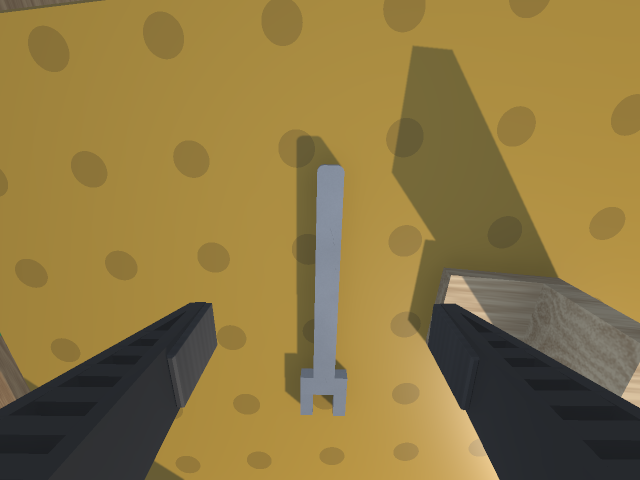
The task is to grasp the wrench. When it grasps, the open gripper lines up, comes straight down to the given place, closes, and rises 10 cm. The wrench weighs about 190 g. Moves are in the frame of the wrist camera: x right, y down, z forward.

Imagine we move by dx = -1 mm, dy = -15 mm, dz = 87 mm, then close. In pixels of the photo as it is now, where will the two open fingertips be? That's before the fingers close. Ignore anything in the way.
(265, 257) and (372, 257)

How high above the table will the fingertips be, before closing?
5 mm

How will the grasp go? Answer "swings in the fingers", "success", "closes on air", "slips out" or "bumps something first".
success
